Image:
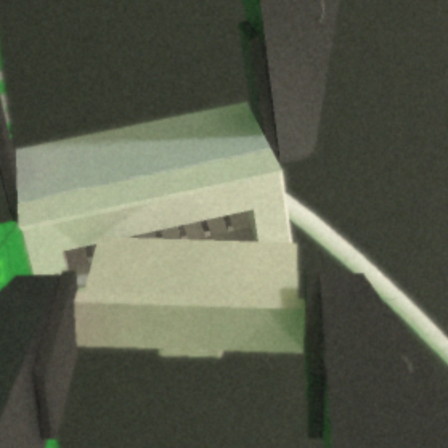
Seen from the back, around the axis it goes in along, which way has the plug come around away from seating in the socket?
Clockwise
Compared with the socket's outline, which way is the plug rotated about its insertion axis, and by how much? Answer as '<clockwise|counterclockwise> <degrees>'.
clockwise 9
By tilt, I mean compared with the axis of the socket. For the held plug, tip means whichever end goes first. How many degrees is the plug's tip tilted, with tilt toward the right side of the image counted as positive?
13°
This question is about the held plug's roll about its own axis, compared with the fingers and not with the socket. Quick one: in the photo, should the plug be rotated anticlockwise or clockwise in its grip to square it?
It should be rotated anticlockwise in its grip.
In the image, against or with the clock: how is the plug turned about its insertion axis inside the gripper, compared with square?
with the clock
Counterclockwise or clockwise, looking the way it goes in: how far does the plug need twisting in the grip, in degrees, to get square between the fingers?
counterclockwise, 2 degrees
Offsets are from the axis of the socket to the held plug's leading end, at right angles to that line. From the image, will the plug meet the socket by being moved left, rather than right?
Yes
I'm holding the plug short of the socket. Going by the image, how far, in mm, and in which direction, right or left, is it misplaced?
3.9 mm, right
